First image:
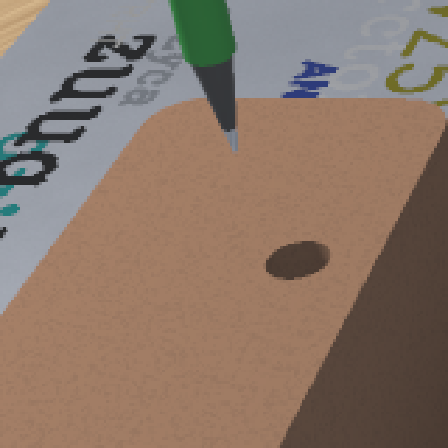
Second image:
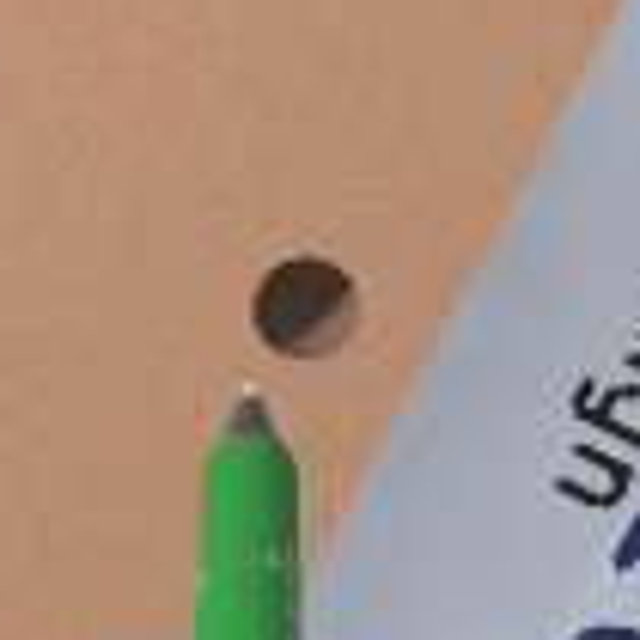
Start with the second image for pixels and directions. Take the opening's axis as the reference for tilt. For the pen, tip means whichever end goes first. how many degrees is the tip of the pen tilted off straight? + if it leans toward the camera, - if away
+4.8°
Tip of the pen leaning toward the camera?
Yes
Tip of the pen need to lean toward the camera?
No
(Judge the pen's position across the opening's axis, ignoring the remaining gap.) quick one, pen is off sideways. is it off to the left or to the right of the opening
to the left
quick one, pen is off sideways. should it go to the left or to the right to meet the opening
to the right
